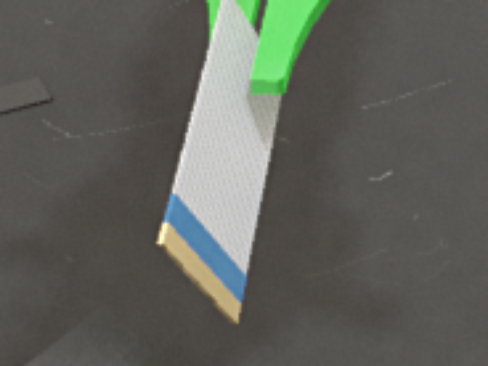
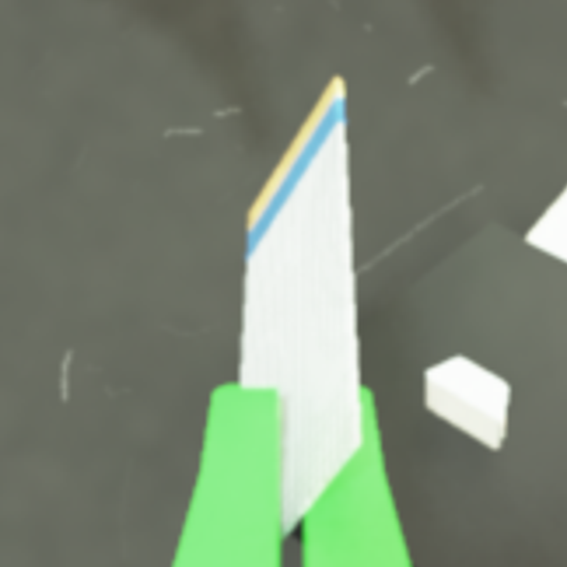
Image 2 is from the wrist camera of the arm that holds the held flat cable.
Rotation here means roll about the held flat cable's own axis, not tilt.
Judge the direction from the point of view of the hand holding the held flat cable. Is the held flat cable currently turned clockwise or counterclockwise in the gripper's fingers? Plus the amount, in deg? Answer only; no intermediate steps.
28° clockwise
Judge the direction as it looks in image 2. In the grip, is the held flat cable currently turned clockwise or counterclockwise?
Clockwise
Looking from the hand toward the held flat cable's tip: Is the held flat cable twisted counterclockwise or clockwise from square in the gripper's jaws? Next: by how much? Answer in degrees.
28° clockwise
